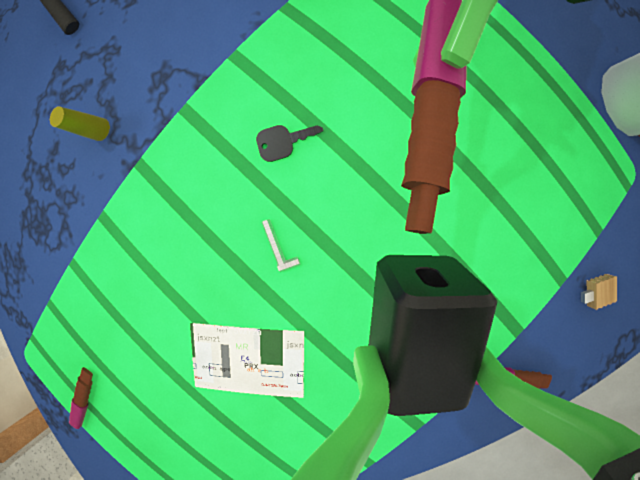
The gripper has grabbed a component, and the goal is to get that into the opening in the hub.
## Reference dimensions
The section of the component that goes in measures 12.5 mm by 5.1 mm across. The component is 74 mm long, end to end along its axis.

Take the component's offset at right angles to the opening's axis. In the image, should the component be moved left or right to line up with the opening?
Right

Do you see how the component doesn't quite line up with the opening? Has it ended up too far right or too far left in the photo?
It's ended up too far left.

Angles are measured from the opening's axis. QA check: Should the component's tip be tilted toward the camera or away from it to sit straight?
The tip should be tilted 19° away from the camera.

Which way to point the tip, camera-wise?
Away from the camera.

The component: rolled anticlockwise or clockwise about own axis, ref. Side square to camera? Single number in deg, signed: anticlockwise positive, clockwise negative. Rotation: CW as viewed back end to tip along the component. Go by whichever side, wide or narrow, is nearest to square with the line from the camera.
18

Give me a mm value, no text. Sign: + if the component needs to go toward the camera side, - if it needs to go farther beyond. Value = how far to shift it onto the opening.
2.8

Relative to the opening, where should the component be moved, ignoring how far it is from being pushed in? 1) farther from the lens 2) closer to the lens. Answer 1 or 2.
2

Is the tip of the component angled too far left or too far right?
Too far left

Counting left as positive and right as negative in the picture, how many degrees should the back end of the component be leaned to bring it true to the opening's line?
4°

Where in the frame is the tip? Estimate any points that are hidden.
[417, 231]

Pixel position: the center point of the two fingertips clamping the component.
[435, 66]

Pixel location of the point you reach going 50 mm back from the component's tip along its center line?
[440, 66]

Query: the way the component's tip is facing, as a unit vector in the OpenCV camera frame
[-0.19, 0.98, 0.00]

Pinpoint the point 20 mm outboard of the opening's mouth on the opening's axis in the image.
[440, 202]

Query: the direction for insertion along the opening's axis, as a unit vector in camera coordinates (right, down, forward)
[-0.03, 0.96, 0.28]

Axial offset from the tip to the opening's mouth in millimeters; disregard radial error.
11.0 mm

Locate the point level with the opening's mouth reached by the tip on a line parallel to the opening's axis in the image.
[413, 270]
